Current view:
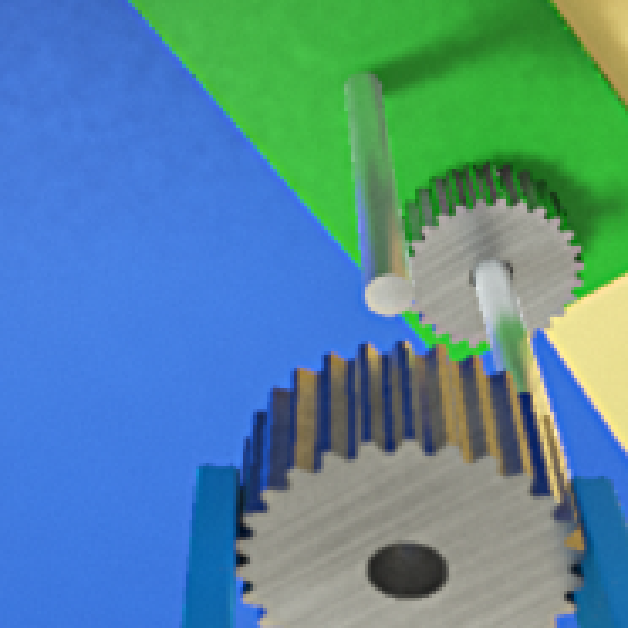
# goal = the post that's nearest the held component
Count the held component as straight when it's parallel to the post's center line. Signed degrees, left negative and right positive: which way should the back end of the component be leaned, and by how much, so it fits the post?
+2°
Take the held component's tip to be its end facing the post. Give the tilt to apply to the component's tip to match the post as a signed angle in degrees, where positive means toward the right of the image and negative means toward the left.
-2°
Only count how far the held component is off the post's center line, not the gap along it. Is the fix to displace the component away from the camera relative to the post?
Yes
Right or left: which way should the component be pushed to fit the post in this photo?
It should be pushed to the right.
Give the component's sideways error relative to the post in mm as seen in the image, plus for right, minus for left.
-1.2 mm
